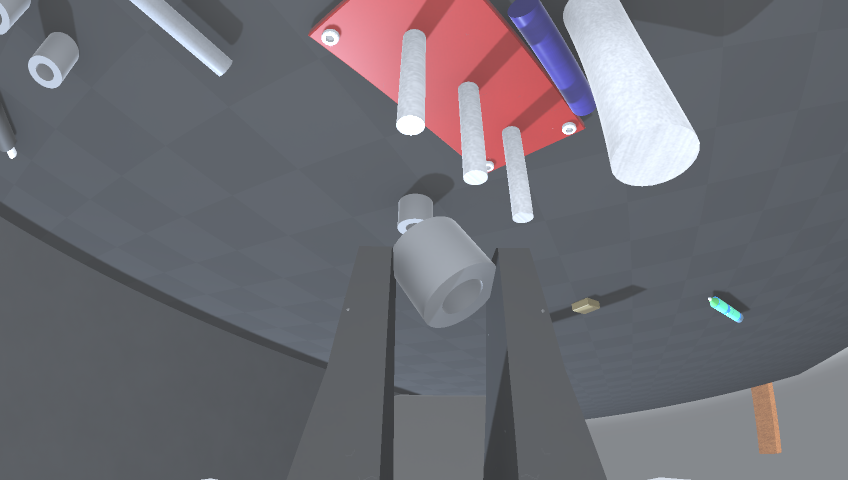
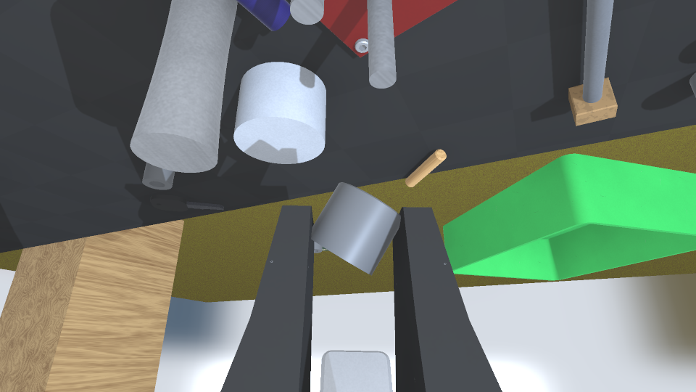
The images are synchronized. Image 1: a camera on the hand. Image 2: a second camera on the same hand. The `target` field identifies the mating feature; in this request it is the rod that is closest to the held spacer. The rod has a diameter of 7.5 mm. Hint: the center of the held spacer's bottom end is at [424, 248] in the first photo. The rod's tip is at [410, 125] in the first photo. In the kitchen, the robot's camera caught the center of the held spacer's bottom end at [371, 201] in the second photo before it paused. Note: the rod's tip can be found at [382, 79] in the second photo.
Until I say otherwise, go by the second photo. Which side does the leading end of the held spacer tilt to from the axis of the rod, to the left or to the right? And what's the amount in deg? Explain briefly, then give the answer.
Leading end at [371, 201]
10 mm back along its center line: [349, 237]
If it were straight, that would be at [372, 241]
The difference has a component of 22.8 px to the left
At about 4.31 px/mm, that's 22.8 / 4.31 = 5.3 mm
Its tail end leans asin(5.3 / 10) = 32° that way, so its leading end points to the right
So: 32 degrees right

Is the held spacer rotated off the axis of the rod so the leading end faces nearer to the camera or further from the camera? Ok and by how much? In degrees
12 degrees nearer
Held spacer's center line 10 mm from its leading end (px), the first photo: [449, 280]
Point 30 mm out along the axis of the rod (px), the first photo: [406, 223]
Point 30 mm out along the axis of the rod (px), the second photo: [386, 178]
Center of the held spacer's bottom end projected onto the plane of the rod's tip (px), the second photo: [368, 79]
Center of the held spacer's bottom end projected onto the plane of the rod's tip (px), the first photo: [425, 126]
